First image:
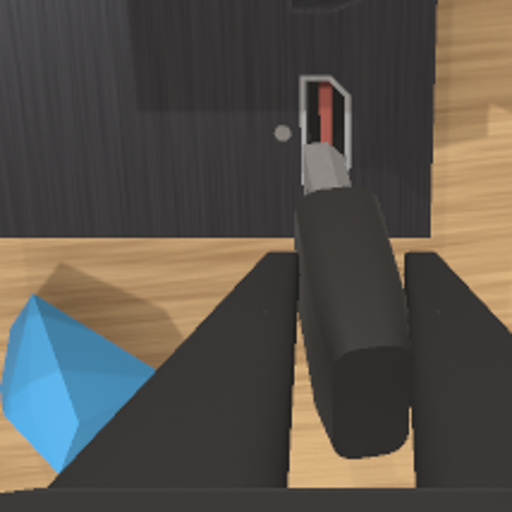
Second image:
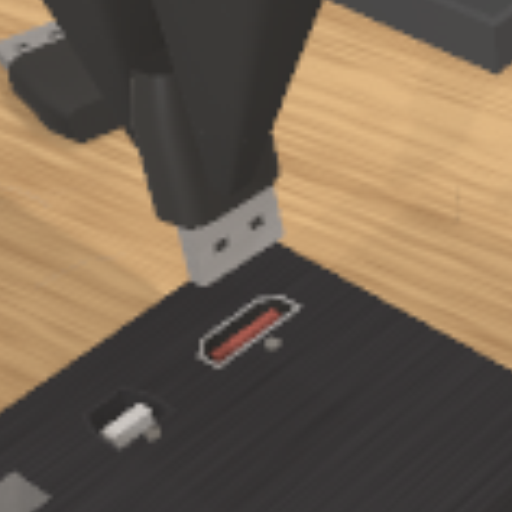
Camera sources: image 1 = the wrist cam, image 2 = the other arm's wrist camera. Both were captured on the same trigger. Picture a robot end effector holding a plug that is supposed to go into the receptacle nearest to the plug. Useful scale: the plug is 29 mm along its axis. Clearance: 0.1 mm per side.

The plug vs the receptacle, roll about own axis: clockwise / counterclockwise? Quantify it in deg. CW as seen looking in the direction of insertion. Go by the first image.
0°
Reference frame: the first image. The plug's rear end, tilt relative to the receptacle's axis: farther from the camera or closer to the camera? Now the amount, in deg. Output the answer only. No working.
2° farther
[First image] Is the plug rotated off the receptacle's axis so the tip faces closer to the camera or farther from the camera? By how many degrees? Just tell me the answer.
2° closer
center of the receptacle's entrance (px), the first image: (325, 131)
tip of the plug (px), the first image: (323, 192)
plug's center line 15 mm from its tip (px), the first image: (345, 289)
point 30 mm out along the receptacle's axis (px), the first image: (319, 306)
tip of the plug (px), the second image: (233, 258)
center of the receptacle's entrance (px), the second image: (244, 328)
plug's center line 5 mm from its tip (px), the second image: (225, 224)
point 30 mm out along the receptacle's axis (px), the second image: (217, 144)
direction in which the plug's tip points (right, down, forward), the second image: [0.13, 0.84, 0.53]
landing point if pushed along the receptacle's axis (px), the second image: (244, 328)
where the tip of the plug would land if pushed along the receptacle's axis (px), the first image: (325, 131)
